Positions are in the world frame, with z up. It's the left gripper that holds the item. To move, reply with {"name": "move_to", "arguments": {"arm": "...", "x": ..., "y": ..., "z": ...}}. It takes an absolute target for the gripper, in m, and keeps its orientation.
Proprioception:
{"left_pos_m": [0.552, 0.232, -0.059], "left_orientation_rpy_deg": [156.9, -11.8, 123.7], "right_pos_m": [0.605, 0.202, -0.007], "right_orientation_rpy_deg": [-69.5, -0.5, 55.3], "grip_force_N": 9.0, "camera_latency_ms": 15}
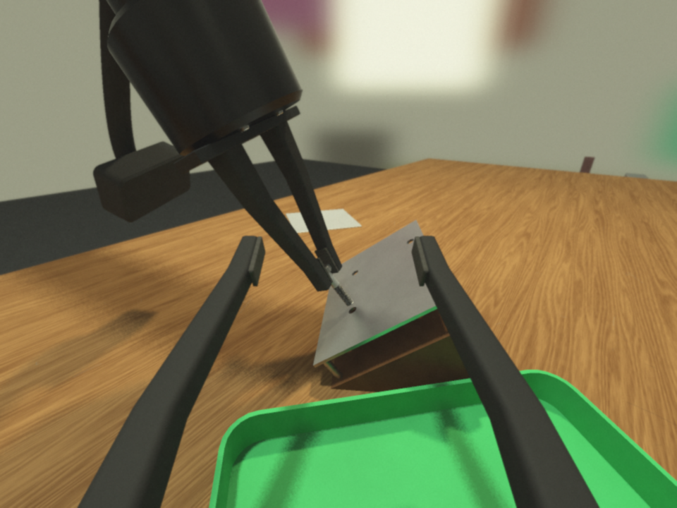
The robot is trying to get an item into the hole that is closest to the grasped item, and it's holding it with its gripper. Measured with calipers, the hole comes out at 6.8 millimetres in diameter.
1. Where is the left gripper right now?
[0.552, 0.232, -0.059]
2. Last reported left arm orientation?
[156.9, -11.8, 123.7]
